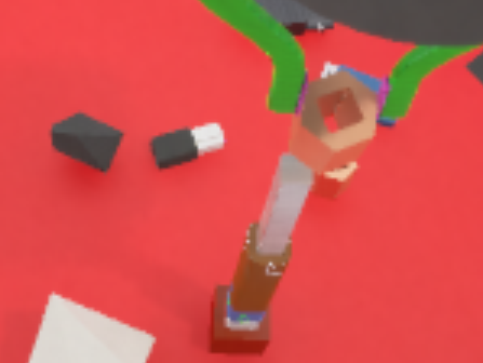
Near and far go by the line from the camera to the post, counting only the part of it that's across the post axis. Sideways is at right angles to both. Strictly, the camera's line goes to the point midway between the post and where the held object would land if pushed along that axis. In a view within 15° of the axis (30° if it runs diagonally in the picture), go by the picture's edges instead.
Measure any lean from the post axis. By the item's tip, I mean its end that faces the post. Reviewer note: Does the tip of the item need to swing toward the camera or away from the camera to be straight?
The tip needs to swing 10° toward the camera.
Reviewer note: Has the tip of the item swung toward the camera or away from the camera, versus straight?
The tip has swung 10° away from the camera.
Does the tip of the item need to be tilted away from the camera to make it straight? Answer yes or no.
no
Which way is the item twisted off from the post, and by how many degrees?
Counterclockwise, 24°
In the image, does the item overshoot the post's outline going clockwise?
No.
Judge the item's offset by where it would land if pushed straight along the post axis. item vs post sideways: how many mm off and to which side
4 mm, right
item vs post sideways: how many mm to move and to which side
4 mm, left
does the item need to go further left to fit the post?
yes
